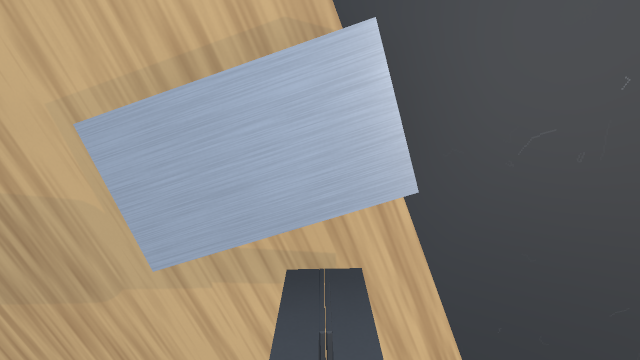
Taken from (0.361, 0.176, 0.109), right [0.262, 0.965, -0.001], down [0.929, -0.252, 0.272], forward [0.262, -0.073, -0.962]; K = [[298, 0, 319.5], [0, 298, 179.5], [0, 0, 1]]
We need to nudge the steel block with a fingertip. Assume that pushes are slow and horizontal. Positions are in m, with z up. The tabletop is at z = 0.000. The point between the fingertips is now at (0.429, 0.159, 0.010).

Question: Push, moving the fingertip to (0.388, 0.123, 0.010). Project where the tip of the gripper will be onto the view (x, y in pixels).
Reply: (199, 210)

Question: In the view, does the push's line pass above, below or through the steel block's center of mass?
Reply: Below it

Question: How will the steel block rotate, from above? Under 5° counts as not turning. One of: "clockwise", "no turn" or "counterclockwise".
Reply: clockwise

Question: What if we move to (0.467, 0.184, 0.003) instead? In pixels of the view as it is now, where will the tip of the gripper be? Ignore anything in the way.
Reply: (403, 335)

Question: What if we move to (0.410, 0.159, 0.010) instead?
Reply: (310, 239)

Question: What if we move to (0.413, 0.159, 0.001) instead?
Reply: (312, 236)

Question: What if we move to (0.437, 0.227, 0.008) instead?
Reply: (501, 259)
